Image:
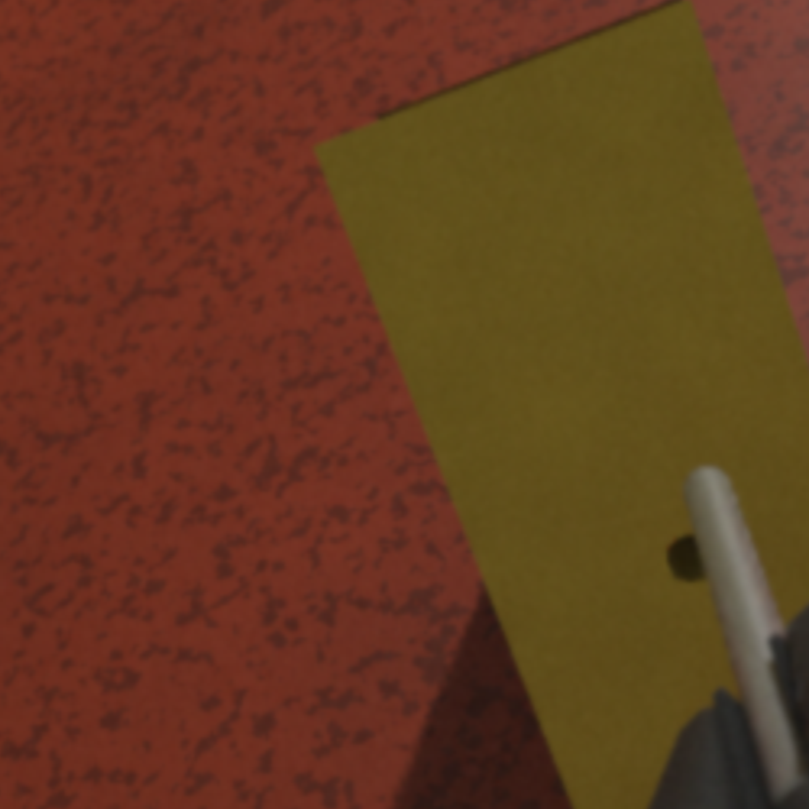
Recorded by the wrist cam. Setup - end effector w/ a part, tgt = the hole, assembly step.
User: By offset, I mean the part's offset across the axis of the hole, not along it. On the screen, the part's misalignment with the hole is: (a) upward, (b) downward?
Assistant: (a) upward

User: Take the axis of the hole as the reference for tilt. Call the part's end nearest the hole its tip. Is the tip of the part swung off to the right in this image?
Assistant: No.

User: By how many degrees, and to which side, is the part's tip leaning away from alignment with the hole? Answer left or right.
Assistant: 3 degrees, left

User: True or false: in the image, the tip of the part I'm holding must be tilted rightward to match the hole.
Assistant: True

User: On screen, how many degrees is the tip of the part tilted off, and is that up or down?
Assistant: 3°, up

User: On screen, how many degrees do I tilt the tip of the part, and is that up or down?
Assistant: 3°, down

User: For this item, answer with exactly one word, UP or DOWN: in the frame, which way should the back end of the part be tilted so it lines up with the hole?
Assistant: UP

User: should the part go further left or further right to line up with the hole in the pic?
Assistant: further left
